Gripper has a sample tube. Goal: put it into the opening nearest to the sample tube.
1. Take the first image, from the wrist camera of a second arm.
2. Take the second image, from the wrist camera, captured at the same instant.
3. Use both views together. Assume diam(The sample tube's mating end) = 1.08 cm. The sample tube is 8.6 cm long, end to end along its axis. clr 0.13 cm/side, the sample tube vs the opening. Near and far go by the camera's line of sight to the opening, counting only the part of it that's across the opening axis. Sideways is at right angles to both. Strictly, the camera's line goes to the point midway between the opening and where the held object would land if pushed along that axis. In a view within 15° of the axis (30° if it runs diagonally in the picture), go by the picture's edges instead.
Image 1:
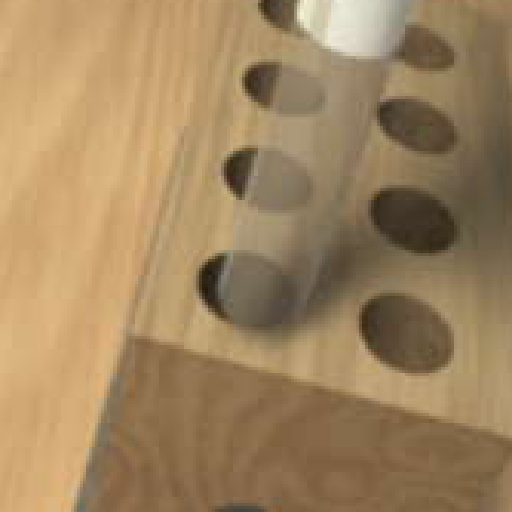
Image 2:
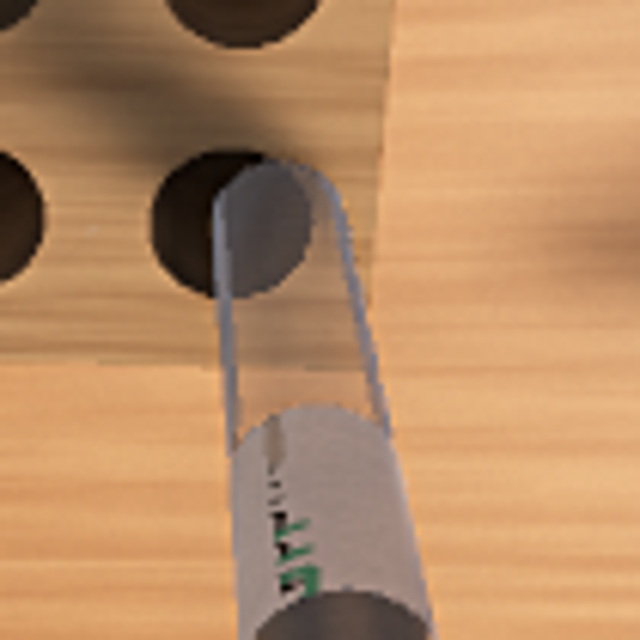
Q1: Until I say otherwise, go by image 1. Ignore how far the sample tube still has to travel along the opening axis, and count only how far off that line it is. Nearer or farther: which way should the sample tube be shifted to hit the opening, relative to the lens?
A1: Farther

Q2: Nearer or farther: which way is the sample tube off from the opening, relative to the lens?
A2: Nearer

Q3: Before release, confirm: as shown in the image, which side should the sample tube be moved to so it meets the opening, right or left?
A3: Left

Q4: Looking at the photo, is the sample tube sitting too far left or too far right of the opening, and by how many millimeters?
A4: Too far right, 2 mm

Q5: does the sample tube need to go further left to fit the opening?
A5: yes
